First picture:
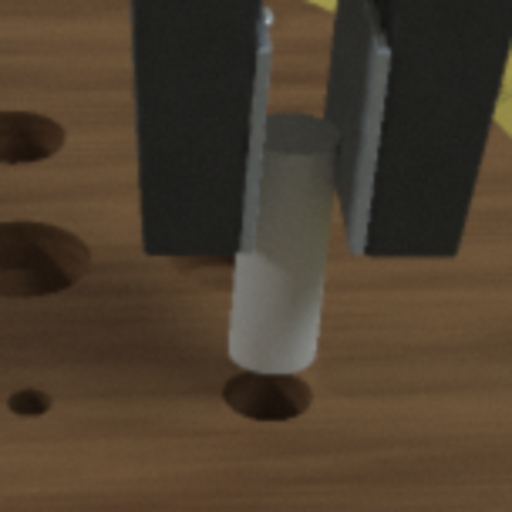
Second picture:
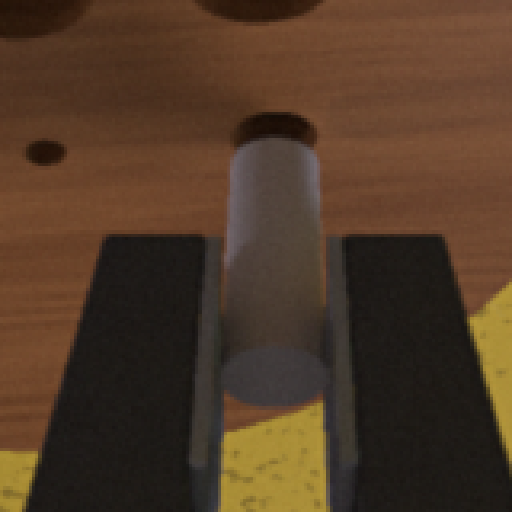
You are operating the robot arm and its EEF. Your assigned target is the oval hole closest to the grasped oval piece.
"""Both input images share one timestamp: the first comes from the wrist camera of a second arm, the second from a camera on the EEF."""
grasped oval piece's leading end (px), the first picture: (271, 351)
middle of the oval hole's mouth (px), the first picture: (267, 394)
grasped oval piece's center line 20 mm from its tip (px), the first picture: (289, 175)
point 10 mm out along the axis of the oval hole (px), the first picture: (279, 317)
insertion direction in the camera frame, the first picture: [-0.05, 0.82, 0.58]
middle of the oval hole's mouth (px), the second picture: (274, 137)
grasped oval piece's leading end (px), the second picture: (274, 165)
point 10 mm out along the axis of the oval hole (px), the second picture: (276, 213)
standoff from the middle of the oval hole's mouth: 0.0048 m
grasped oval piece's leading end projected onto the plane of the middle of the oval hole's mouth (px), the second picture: (273, 130)
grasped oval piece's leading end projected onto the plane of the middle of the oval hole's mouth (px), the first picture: (266, 387)

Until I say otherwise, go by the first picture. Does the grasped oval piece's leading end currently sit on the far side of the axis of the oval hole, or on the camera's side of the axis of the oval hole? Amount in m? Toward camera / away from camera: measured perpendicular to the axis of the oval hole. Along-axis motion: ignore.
far side, 0.0009 m

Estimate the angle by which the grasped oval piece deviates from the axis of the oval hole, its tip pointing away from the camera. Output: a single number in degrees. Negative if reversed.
-3.4

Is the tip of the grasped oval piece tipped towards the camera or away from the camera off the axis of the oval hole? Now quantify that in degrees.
towards, 3.4°

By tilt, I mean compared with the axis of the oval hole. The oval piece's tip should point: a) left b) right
a

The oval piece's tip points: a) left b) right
b

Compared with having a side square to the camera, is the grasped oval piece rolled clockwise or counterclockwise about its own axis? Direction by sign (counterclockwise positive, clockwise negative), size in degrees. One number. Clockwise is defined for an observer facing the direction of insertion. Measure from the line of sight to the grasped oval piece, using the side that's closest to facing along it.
+10.0
